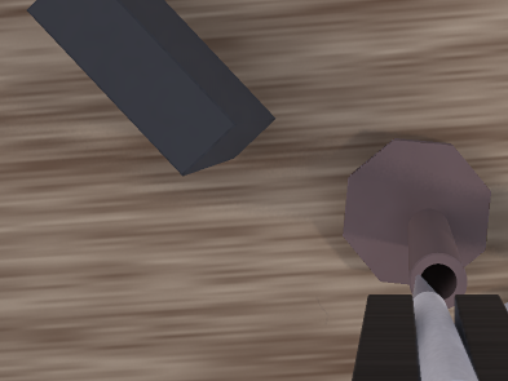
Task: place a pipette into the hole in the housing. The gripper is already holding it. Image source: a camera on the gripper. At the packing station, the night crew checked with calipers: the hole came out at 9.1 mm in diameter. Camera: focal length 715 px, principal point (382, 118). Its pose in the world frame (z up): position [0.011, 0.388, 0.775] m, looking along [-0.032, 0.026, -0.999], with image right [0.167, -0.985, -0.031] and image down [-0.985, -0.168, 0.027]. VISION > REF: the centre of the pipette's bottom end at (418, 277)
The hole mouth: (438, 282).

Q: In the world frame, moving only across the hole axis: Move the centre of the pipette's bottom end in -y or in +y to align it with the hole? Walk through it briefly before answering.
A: Move right ≈ 4.9 mm, along [0.17, -0.99, 0.00]
Move down in the image ≈ 1.7 mm, along [-0.99, -0.17, 0.00]
y: 4.9 × -0.99 + 1.7 × -0.17 = -5.1 mm
Final answer: -y
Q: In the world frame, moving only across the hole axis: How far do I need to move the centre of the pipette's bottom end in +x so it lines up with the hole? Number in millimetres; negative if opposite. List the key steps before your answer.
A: Move right ≈ 4.9 mm, along [0.17, -0.99, 0.00]
Move down in the image ≈ 1.7 mm, along [-0.99, -0.17, 0.00]
x: 4.9 × 0.17 + 1.7 × -0.99 = -0.8 mm
Final answer: -0.8
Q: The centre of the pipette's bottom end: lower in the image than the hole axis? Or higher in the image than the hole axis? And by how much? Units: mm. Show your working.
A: Tip at (418, 277), hole at (438, 282)
Gap along the axis ≈ 2.1 mm
Pushed straight in, it lands at (418, 275)
Its miss has a component of 6.8 px up in the image
Scale that way ≈ 4.07 px/mm
Offset = 6.8 / 4.07 = 1.7 mm
Final answer: Higher, 1.7 mm
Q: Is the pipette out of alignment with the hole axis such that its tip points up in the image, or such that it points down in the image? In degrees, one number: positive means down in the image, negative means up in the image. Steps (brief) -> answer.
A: Tip at (418, 277)
50 mm back along its center line: (433, 327)
If it were straight, that would be at (424, 350)
The difference has a component of 22.7 px up in the image
At about 5.78 px/mm, that's 22.7 / 5.78 = 3.9 mm
Its back end leans asin(3.9 / 50) = 4° that way, so its tip points down in the image
Final answer: 4
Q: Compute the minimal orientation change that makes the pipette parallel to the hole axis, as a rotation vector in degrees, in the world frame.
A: [-1, -5, 0]
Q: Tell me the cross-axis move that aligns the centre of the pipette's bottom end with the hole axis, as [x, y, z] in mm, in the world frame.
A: [-0.8, -5.1, 0.0]
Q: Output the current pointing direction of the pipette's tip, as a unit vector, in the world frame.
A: [-0.08, 0.02, -1.00]
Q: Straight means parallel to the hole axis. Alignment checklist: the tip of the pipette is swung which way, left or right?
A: left
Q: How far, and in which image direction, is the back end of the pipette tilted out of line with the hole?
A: 2° to the right
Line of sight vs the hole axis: 15°
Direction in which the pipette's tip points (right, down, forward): [0.00, 0.05, 1.00]
